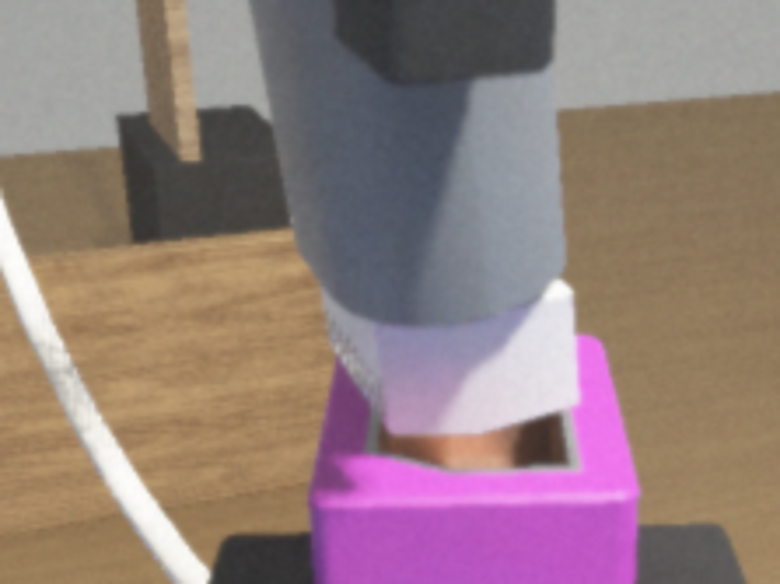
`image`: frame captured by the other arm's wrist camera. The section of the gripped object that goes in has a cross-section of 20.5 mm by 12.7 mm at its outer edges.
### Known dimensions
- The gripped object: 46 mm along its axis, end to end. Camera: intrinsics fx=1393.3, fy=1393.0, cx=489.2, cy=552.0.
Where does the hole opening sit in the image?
(471, 407)

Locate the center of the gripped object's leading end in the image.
(441, 366)

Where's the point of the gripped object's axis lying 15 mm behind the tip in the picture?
(415, 171)

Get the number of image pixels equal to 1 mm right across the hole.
13.6

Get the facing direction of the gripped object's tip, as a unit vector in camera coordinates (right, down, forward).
[0.09, 0.79, 0.61]

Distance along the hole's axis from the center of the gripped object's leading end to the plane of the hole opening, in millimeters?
2.8 mm

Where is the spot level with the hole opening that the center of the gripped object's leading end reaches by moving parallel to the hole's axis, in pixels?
(442, 401)

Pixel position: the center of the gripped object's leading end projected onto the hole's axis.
(470, 372)

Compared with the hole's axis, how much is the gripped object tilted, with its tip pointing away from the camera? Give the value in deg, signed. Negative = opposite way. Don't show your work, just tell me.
8

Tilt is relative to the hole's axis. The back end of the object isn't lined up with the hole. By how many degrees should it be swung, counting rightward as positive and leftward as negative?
+5°

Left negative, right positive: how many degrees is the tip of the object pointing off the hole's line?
5°

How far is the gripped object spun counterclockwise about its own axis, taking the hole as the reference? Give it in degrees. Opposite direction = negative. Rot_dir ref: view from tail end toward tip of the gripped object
20

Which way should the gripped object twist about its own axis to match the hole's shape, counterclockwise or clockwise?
Clockwise

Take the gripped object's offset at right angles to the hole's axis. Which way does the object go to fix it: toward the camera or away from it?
Toward the camera, 1.2 mm.

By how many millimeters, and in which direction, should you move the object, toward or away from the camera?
1.2 mm toward the camera
